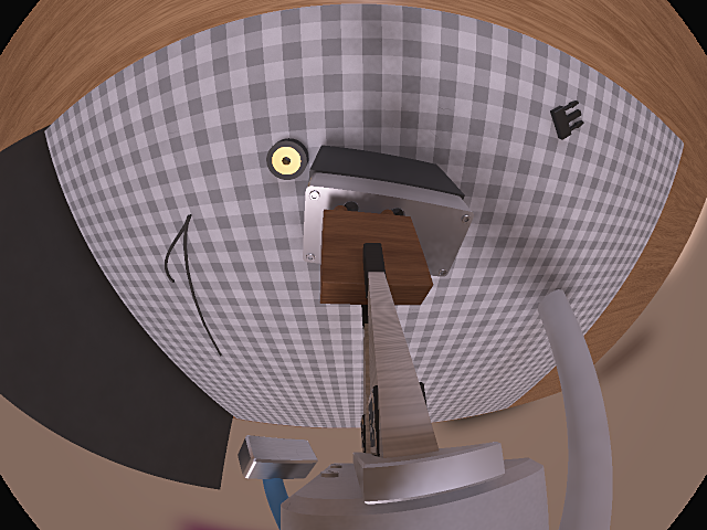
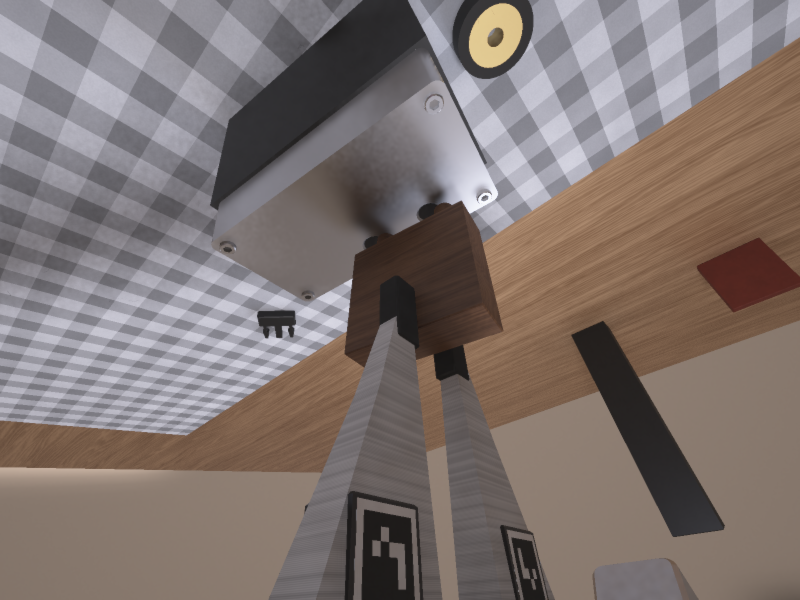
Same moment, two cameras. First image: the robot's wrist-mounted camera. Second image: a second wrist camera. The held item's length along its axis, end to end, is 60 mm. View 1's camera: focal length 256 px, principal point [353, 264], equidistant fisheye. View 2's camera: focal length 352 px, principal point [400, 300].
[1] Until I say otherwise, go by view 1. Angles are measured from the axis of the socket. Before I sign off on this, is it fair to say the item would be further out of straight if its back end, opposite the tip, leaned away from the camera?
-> Yes
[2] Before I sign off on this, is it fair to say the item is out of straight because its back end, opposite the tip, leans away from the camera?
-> Yes
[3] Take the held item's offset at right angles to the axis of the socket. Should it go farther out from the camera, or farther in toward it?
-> Farther out from the camera, 2 mm.
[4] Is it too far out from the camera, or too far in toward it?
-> Too far in toward the camera, 2 mm.
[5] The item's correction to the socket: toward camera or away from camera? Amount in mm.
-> Away from camera, 2 mm.
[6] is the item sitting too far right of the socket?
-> no
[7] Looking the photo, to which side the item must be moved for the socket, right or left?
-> Right
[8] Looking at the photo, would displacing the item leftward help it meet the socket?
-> No
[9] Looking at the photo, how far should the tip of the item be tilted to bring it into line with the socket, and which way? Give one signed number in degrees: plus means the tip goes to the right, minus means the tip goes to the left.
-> 2.2°
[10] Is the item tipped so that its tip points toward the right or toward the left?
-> Its tip points toward the left.
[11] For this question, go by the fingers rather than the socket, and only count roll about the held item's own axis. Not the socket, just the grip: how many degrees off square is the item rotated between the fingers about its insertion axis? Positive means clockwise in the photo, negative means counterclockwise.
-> 7.6°
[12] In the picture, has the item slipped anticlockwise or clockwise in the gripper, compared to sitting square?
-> clockwise
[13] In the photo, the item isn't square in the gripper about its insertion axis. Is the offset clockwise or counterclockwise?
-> Clockwise
